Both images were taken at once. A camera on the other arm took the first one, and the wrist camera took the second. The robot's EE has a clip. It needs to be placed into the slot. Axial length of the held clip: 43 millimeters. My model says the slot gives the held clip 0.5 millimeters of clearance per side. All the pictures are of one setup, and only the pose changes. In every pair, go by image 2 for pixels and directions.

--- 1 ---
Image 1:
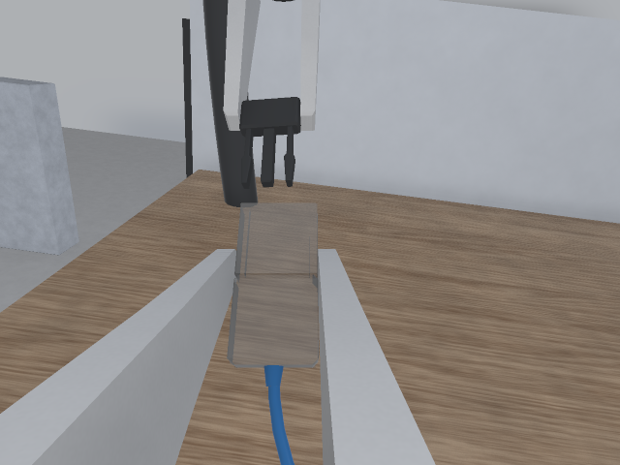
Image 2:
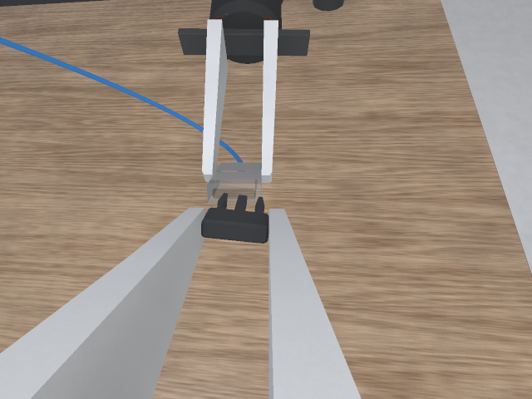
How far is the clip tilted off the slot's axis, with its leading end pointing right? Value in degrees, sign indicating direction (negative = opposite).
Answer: 0.2
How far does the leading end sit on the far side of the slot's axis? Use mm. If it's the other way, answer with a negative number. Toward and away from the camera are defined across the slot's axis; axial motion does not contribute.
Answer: -2
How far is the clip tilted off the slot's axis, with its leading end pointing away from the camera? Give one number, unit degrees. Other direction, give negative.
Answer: 0.6
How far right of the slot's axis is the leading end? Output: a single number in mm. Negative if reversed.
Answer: 5
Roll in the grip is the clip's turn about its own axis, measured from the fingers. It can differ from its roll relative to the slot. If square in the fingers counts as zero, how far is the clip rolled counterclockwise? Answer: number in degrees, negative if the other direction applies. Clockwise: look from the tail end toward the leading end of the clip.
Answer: -5.7
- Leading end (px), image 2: (242, 199)
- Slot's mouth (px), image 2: (234, 193)
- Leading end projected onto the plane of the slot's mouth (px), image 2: (244, 192)

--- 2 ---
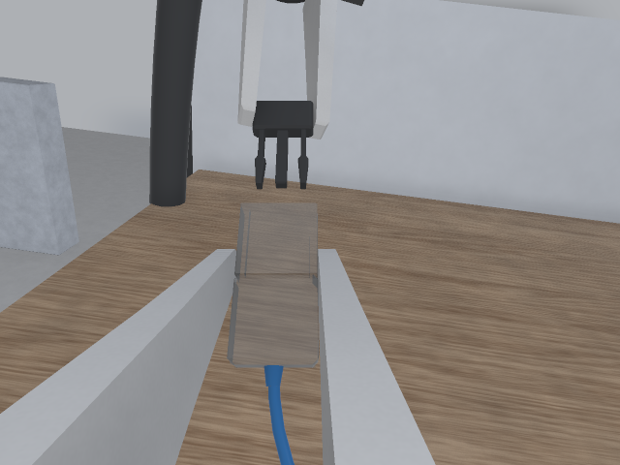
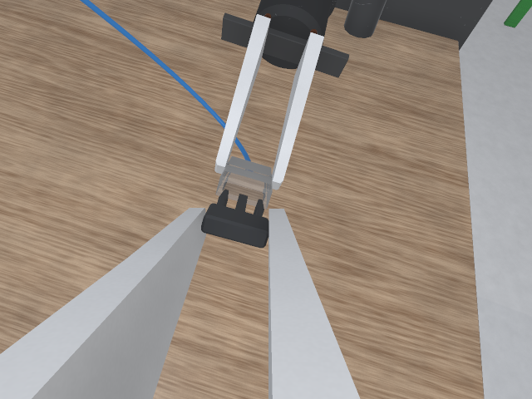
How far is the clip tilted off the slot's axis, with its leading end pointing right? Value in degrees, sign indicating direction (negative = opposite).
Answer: -0.1
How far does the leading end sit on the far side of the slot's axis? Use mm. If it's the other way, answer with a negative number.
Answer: 0
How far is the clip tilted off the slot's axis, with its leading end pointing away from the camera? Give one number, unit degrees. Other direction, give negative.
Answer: 0.1
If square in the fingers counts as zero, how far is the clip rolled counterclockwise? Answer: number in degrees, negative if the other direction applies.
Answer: -16.2
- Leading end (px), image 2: (242, 198)
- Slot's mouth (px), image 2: (244, 192)
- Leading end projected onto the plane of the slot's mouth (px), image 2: (244, 192)

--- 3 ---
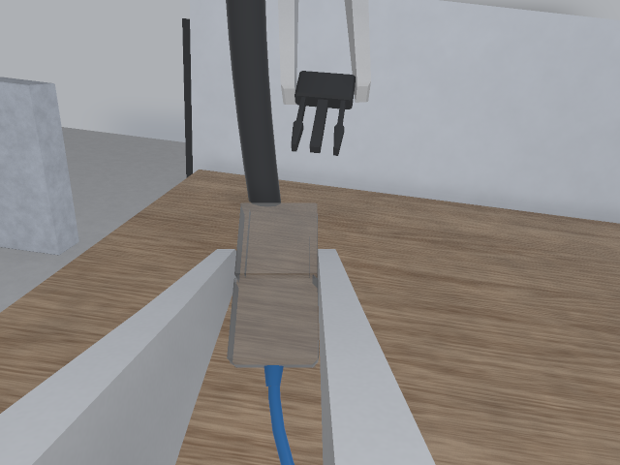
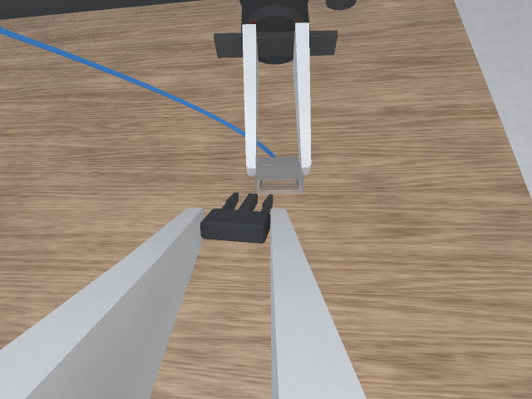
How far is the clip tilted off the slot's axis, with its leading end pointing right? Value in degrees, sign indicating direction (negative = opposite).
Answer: 8.2
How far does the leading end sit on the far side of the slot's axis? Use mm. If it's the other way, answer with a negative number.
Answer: 0
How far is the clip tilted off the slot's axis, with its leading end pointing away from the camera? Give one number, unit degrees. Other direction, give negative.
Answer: -1.6
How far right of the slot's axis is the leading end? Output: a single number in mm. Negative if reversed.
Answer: -14
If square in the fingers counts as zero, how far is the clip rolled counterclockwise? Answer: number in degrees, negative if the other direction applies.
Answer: 0.1
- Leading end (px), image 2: (253, 197)
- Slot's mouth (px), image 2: (279, 184)
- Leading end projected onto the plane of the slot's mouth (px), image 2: (256, 183)

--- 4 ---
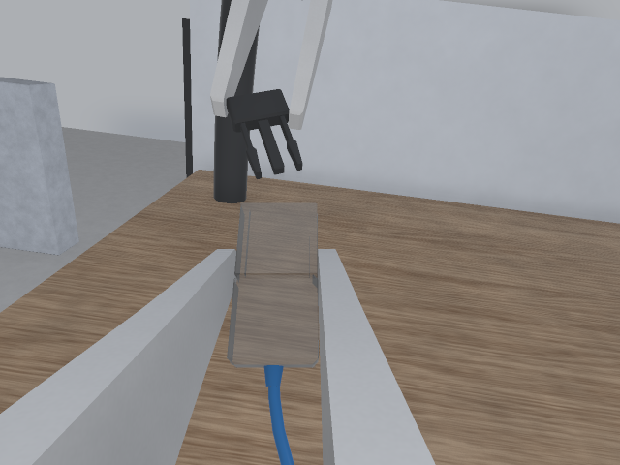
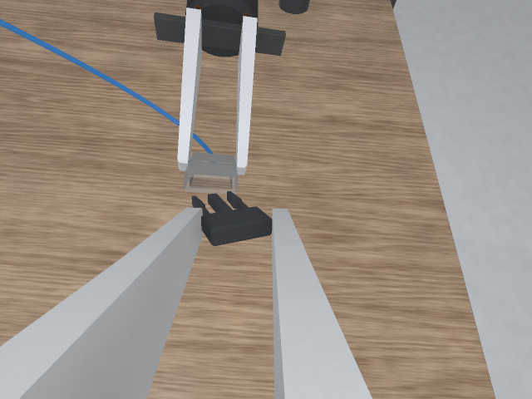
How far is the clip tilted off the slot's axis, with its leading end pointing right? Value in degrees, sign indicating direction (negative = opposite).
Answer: -18.3
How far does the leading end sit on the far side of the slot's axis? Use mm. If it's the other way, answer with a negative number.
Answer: 2
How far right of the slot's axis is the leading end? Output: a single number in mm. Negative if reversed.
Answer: 1
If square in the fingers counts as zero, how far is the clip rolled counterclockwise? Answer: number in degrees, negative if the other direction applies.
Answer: -0.6
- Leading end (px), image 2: (211, 197)
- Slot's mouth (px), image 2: (211, 183)
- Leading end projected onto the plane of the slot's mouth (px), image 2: (212, 186)
